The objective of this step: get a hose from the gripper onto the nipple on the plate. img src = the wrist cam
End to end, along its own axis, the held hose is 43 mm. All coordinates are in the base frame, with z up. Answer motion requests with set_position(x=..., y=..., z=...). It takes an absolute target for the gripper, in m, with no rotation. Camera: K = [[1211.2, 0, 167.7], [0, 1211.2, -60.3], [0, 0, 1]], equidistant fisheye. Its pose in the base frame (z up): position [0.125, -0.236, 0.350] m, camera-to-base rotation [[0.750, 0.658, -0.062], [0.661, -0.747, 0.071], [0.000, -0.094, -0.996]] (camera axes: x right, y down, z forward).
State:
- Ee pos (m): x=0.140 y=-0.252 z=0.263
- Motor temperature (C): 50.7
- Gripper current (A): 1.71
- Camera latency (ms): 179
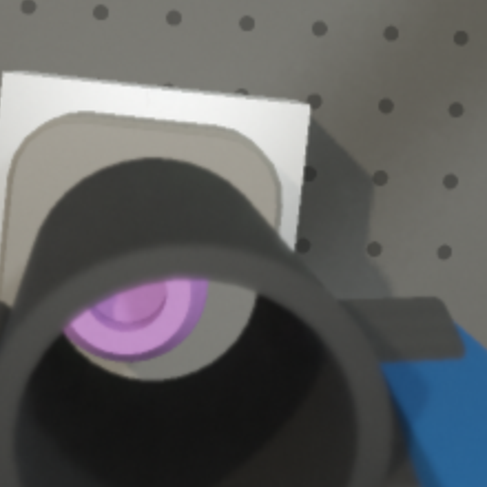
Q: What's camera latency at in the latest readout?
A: 179 ms
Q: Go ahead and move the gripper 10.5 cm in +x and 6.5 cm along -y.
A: set_position(x=0.245, y=-0.317, z=0.263)
